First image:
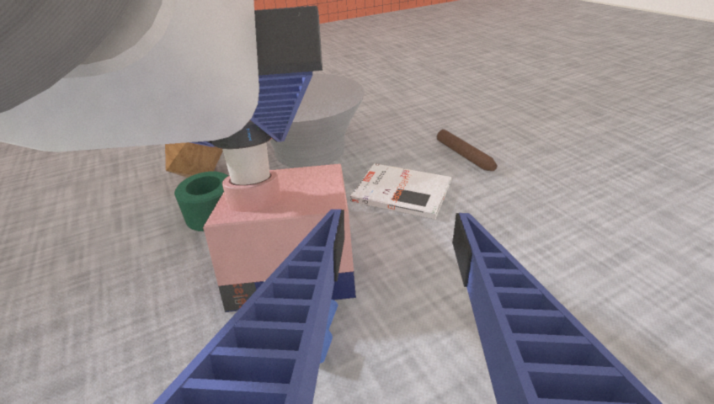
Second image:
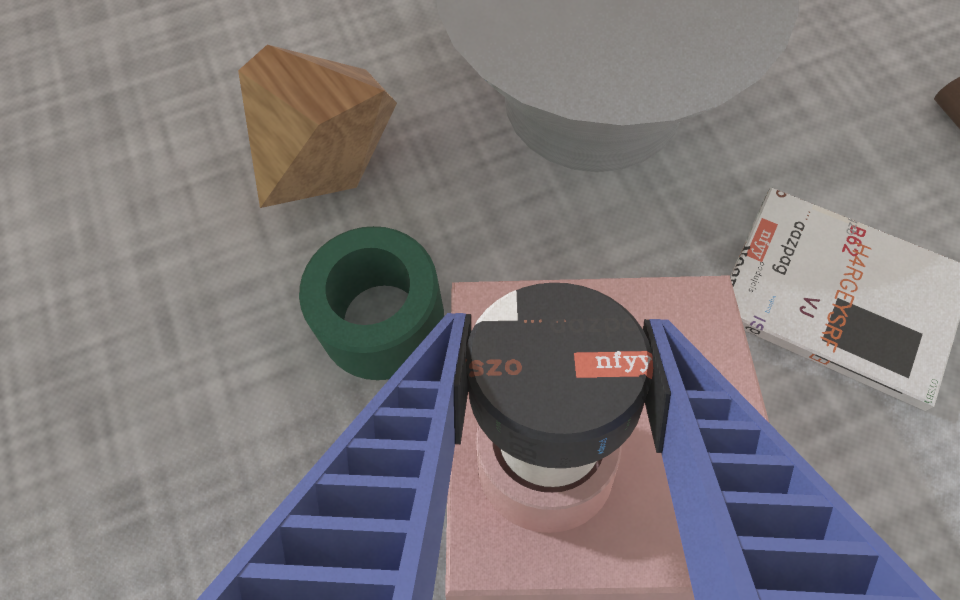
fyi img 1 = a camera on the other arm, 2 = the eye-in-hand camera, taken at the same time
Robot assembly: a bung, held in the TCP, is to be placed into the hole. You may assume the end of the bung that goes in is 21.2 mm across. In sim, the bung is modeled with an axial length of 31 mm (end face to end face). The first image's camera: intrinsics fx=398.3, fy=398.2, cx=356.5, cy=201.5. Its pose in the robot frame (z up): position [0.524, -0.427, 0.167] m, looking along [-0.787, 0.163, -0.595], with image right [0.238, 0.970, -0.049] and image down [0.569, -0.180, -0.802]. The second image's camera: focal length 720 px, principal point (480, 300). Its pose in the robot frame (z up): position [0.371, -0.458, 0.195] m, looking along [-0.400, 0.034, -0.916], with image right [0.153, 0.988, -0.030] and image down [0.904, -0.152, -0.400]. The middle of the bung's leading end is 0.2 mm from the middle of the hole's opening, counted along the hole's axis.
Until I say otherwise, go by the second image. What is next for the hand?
It's lined up and straight, so slide it straight in.

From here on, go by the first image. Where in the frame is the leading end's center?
(250, 177)

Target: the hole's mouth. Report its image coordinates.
(250, 177)

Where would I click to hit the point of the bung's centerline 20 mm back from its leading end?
(243, 139)

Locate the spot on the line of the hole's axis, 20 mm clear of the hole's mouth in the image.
(243, 140)

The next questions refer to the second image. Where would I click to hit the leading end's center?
(549, 437)

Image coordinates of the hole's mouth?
(548, 438)

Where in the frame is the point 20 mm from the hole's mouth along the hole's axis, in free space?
(553, 387)

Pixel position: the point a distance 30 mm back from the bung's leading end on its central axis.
(558, 356)

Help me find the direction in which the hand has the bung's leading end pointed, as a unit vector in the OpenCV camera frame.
[0.03, 0.59, 0.81]

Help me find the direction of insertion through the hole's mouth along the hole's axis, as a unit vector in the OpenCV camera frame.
[0.03, 0.59, 0.81]

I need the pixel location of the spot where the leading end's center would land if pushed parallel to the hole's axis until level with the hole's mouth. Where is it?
(549, 438)

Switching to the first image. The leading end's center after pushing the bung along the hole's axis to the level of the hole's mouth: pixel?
(250, 177)

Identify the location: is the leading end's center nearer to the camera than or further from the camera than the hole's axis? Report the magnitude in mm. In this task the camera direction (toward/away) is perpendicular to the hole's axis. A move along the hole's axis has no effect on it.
Nearer, 0.1 mm
